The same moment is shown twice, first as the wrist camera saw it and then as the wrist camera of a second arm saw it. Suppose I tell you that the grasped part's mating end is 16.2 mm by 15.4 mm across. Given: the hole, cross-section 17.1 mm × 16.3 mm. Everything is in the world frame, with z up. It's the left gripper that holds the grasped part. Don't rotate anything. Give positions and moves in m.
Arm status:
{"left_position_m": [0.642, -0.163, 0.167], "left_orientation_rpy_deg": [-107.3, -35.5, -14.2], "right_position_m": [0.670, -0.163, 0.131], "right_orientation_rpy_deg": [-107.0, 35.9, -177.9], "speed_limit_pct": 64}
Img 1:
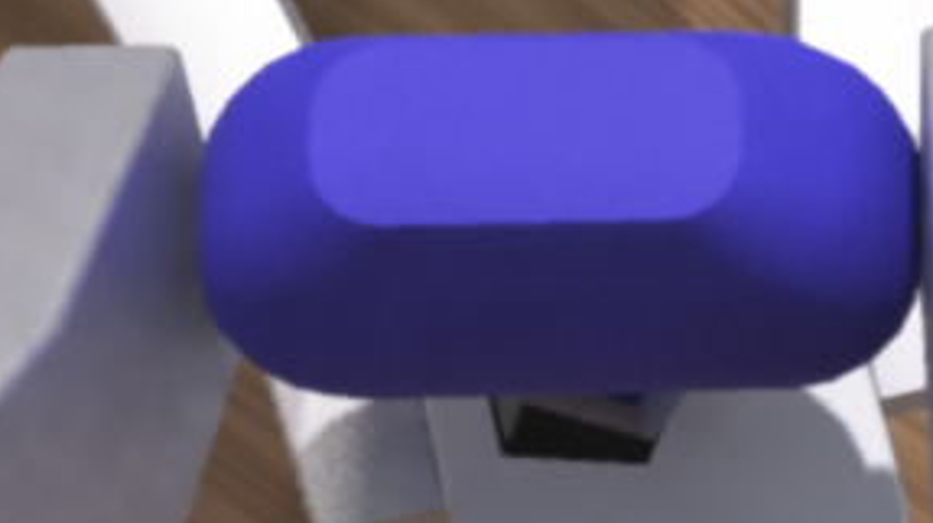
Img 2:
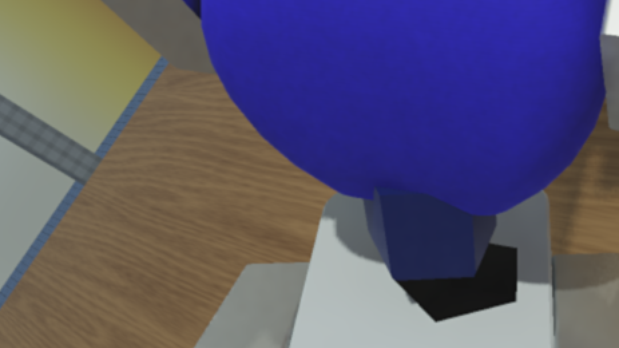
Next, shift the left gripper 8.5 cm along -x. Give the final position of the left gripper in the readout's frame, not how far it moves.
[0.557, -0.163, 0.167]
